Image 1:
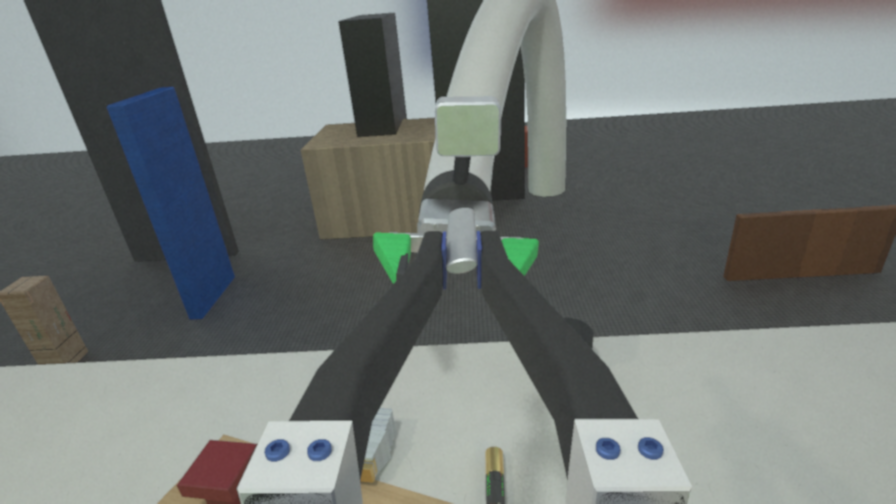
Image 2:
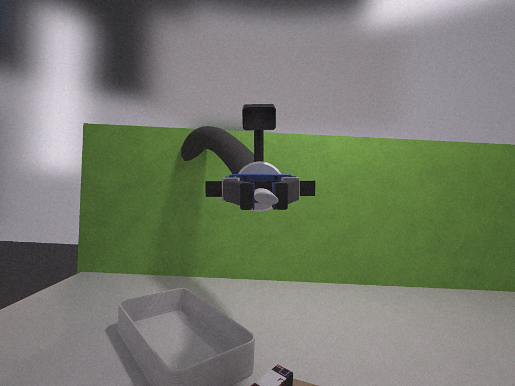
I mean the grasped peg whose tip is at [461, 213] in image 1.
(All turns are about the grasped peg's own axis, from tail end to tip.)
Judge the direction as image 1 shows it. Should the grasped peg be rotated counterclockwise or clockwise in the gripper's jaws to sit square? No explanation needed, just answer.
clockwise
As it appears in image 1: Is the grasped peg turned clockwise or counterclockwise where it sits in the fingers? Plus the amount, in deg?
counterclockwise, 11°
